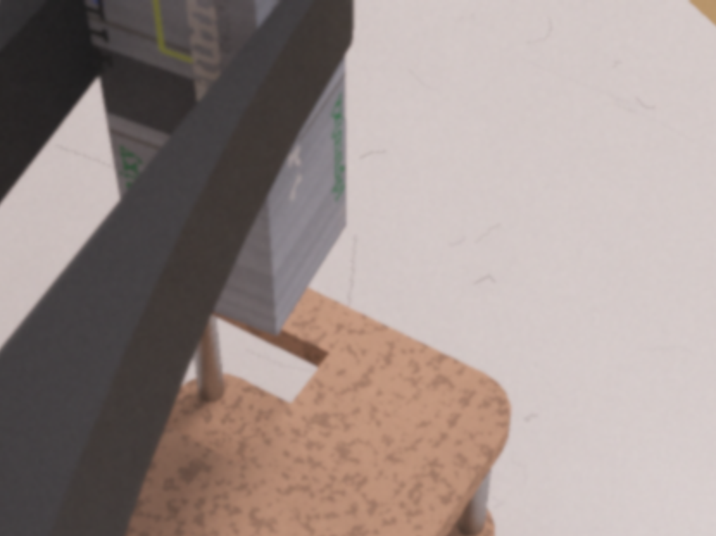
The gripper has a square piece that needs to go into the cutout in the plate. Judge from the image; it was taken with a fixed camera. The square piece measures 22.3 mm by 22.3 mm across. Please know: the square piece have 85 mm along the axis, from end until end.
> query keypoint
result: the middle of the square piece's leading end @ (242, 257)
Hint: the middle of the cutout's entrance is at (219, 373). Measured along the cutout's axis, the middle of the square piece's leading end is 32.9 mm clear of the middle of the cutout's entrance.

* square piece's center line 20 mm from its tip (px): (234, 160)
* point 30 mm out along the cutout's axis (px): (206, 252)
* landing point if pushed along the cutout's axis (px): (253, 390)

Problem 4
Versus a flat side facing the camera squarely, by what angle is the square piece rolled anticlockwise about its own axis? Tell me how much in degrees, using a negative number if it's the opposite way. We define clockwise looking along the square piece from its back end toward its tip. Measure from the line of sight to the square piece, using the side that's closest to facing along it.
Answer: -31

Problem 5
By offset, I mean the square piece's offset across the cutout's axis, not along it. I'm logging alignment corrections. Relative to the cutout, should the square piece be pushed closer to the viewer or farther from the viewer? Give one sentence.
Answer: It should be pushed farther from the viewer.

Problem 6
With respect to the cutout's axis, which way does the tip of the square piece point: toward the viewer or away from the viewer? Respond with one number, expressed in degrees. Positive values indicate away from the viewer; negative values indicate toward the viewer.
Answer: 0

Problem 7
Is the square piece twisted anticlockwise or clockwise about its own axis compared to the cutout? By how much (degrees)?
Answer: anticlockwise, 6 degrees

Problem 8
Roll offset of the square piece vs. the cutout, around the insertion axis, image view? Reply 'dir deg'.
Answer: ccw 6
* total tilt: 0 degrees
